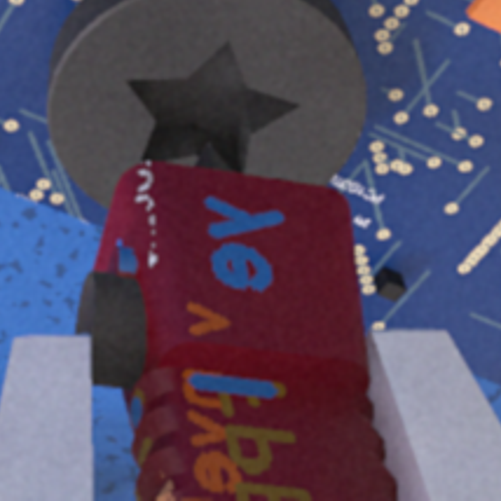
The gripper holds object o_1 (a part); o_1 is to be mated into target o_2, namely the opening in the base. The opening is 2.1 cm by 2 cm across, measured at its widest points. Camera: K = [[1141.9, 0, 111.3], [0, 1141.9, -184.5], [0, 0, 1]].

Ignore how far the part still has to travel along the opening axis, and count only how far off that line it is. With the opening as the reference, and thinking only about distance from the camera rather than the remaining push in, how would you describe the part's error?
Further from the camera than the target
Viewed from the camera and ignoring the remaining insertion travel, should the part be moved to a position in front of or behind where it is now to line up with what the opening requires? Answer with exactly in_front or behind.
in_front
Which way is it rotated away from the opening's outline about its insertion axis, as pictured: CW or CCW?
CCW
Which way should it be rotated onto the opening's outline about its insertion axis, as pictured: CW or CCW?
CW
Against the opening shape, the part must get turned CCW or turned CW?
CW
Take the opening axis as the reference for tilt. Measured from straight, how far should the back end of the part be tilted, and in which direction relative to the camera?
3°, away from the camera
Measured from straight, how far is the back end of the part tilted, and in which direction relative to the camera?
3°, toward the camera
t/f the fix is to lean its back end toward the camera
false
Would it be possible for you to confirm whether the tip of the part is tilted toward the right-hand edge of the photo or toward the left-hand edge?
It is tilted toward the left-hand edge.
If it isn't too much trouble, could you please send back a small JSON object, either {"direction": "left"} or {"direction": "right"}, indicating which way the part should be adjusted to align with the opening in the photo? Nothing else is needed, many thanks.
{"direction": "right"}
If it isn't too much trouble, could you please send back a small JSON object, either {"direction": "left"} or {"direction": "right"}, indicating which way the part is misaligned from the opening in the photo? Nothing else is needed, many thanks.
{"direction": "left"}
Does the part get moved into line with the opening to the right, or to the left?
right
